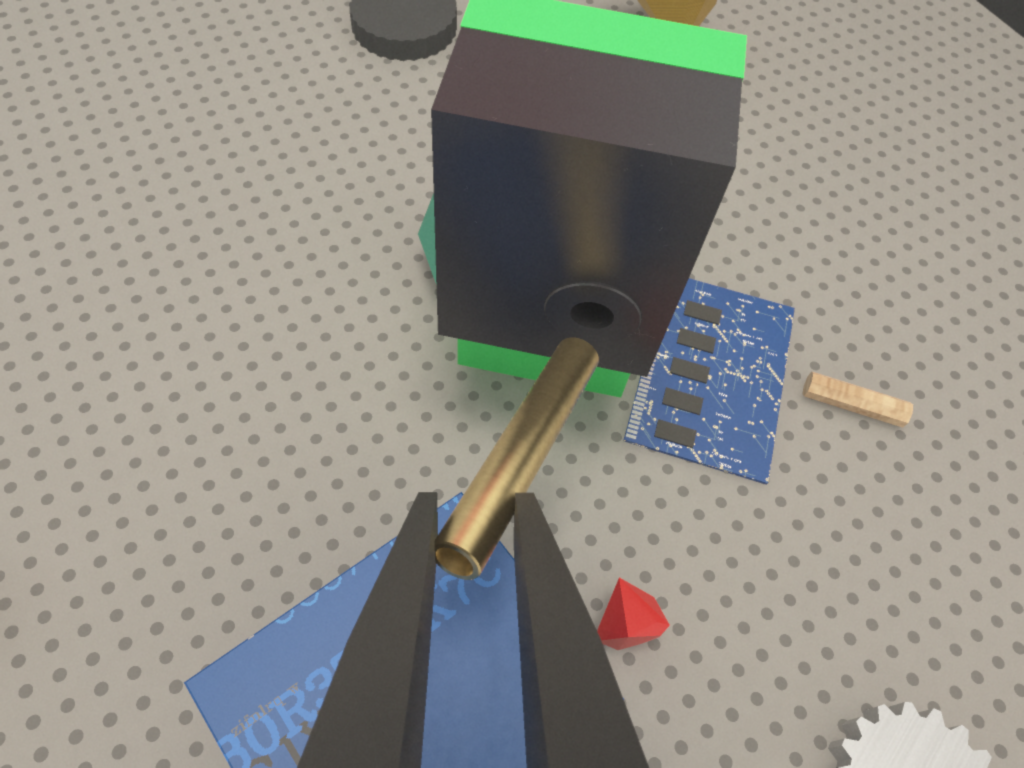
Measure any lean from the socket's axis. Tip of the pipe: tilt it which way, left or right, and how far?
14° to the left

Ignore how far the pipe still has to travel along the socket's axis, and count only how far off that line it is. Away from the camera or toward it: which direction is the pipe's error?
Away from the camera.

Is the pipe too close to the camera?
No.

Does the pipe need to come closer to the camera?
Yes.

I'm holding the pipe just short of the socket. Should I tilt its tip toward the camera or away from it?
Toward the camera.

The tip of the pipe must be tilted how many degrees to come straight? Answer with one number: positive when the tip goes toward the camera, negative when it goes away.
+15°

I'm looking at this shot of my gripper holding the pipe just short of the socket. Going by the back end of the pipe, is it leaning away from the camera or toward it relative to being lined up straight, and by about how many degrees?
Toward the camera, 15°

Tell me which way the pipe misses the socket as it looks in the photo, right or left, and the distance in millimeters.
Left, 1.7 millimeters
